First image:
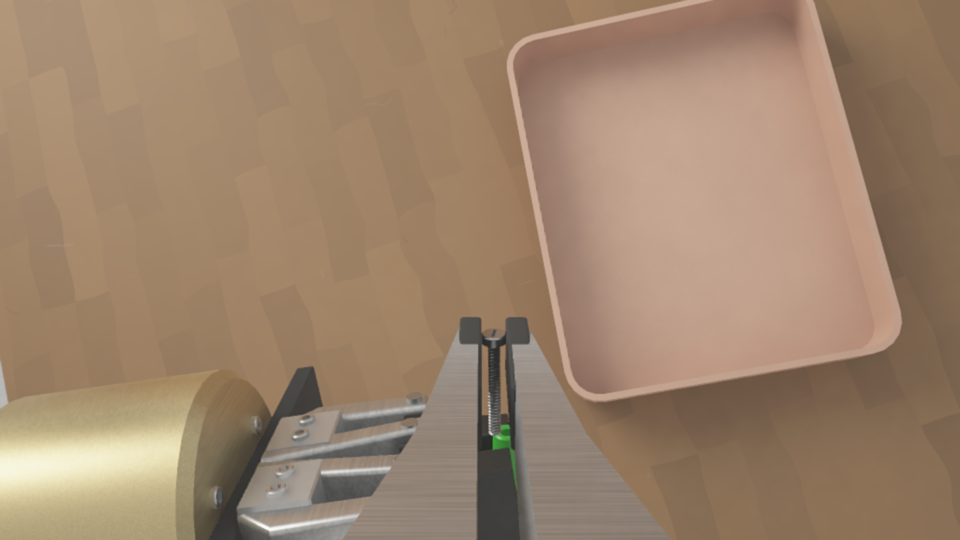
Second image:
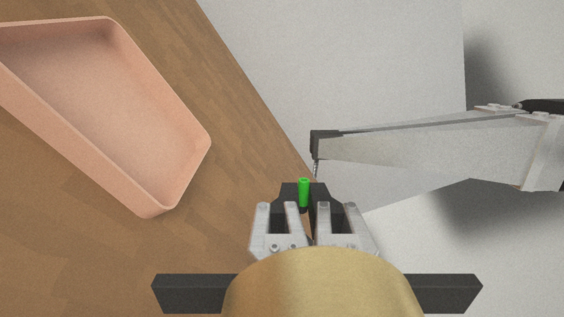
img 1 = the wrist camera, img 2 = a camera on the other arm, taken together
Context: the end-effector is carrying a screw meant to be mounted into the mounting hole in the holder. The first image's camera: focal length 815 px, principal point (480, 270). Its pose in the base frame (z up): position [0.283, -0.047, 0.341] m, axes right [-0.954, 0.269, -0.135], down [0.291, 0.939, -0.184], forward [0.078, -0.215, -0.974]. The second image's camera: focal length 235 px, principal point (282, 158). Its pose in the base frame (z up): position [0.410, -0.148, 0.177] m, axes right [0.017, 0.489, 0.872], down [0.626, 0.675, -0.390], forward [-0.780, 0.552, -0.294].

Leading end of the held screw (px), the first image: (495, 432)
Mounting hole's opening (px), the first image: (507, 431)
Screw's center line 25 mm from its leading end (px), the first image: (493, 337)
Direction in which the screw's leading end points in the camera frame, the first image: [0.02, 0.93, 0.37]
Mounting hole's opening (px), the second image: (304, 179)
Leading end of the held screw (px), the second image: (314, 177)
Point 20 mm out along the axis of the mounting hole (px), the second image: (306, 149)
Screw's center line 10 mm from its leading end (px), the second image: (316, 162)
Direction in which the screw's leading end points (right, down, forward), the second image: [-0.07, 0.92, 0.38]
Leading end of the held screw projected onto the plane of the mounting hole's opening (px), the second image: (313, 182)
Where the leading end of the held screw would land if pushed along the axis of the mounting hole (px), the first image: (495, 444)
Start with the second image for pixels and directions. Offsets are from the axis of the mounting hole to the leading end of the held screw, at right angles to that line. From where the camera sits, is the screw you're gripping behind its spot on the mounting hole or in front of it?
In front
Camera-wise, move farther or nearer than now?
Farther
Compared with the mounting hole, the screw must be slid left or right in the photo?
Left
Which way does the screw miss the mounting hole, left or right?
right
